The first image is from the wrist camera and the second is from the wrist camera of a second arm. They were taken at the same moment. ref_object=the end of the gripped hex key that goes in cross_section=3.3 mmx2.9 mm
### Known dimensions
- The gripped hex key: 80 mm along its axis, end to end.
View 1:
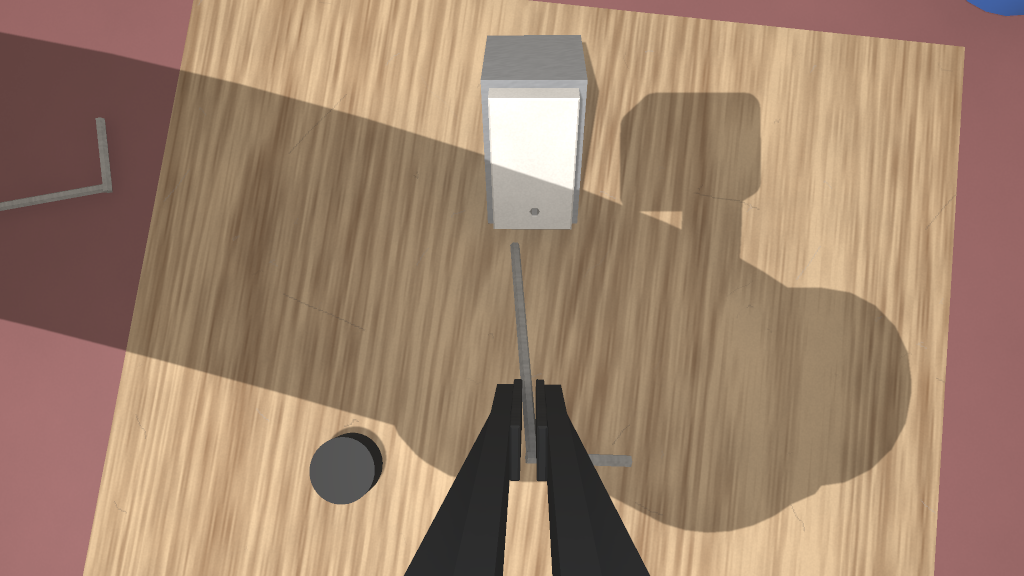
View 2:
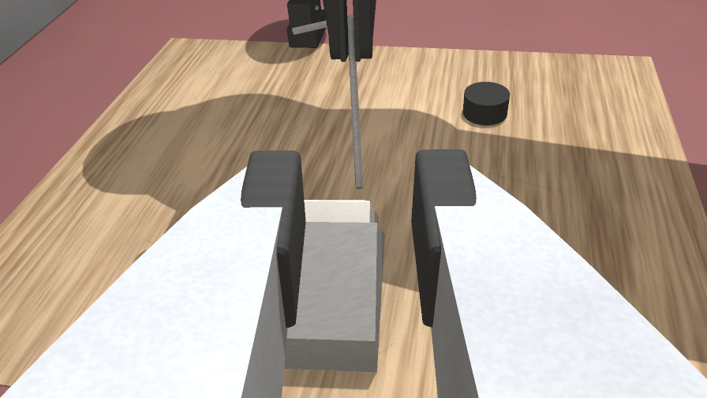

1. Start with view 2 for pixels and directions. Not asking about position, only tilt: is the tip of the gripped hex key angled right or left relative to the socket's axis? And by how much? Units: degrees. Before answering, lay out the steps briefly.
Tip at [359, 188]
50 mm back along its center line: [353, 76]
If it were straight, that would be at [361, 70]
The difference has a component of 7.9 px left
At about 2.34 px/mm, that's 7.9 / 2.34 = 3.4 mm
Its rear end leans asin(3.4 / 50) = 4° that way, so its tip points right
So: 4 deg right
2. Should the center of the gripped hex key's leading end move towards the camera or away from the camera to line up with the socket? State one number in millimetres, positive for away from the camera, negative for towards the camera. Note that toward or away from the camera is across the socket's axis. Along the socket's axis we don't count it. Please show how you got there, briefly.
View 2: tip at [359, 188], socket at [340, 212]
View 1: tip at [514, 244], socket at [534, 212]
Let g be the gap along the axis, d the offset away from view 2's camera, and s the offset to the right in view 2
s ≈ 7.5 mm
In view 2 it looks 10.4 mm out along the axis: 1.0 g - 0.1 d = 10.4
In view 1 it looks 11.2 mm out along the axis: 0.59 g + 0.81 d + 0.08 s = 11.2
Solving: g = 10.9 mm, d = 5.1 mm
So: -5.1
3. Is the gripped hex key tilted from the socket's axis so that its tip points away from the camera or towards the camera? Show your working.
Tip at [359, 188]
50 mm back along its center line: [353, 76]
If it were straight, that would be at [361, 70]
The difference has a component of 5.1 px away from the camera
At about 0.78 px/mm, that's 5.1 / 0.78 = 6.5 mm
Its rear end leans asin(6.5 / 50) = 7° that way, so its tip points towards the camera
So: Towards
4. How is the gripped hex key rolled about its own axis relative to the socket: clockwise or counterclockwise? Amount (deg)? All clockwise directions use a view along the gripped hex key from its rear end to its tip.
Unclear from this view: somewhere between 37 deg clockwise and 6 deg clockwise. A closer look or another angle would help.
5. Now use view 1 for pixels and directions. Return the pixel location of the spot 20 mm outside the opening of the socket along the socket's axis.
[534, 248]
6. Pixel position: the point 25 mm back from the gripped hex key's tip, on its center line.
[519, 300]
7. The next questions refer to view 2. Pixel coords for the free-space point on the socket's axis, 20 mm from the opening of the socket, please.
[341, 163]
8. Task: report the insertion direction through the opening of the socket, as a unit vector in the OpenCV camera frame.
[-0.02, 0.99, -0.12]
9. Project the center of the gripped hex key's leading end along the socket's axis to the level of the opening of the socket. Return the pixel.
[358, 214]
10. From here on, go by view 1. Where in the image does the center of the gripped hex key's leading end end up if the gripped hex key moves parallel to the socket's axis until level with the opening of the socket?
[515, 225]
